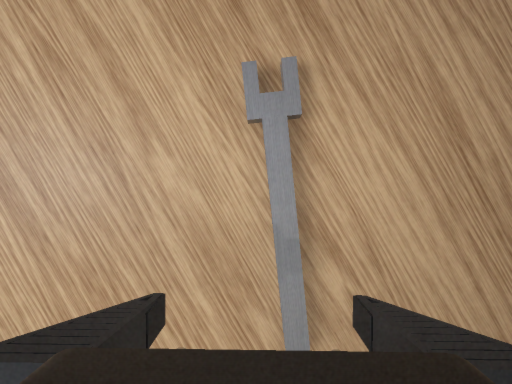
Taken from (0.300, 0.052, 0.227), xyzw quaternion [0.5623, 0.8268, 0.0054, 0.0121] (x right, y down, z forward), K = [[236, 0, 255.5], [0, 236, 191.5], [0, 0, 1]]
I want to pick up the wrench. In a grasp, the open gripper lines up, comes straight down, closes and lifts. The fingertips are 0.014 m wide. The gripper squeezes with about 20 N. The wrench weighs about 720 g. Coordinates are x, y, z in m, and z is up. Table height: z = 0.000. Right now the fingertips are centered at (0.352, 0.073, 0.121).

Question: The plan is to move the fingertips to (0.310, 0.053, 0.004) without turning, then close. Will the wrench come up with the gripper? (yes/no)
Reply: yes

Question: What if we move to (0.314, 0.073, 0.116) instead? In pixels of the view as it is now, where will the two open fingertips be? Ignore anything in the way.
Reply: (197, 230) and (379, 232)

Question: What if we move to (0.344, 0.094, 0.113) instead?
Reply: (217, 301) and (393, 303)
